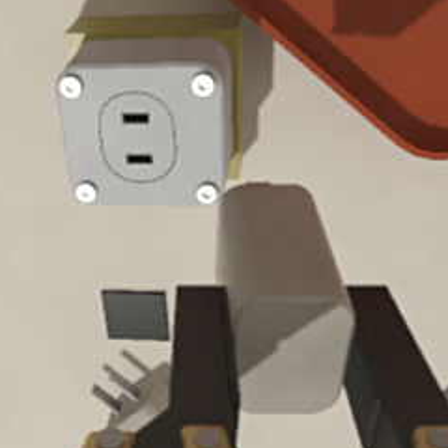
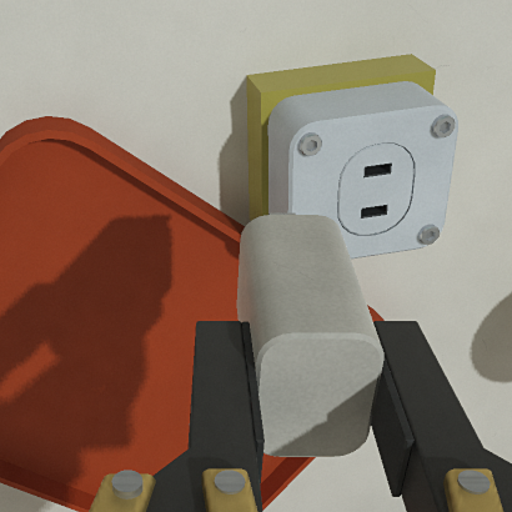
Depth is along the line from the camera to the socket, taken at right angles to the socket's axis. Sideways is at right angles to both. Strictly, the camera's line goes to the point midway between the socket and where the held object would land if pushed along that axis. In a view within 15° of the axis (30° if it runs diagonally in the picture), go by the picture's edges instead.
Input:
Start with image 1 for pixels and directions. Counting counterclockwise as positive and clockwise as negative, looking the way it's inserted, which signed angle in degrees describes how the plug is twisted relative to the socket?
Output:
-4.2°
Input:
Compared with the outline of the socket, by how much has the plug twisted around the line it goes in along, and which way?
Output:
Clockwise, 4.2°.
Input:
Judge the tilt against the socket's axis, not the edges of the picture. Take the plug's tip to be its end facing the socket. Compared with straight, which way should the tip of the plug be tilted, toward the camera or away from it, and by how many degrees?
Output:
Toward the camera, 3.1°
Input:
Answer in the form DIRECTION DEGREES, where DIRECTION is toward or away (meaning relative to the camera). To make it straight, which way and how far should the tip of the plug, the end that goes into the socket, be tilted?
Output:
toward 3.1
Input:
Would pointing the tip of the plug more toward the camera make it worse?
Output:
No
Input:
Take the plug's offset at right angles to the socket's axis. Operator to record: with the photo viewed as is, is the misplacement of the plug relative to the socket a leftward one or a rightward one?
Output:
Rightward
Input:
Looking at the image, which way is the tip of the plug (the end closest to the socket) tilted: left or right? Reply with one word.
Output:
left
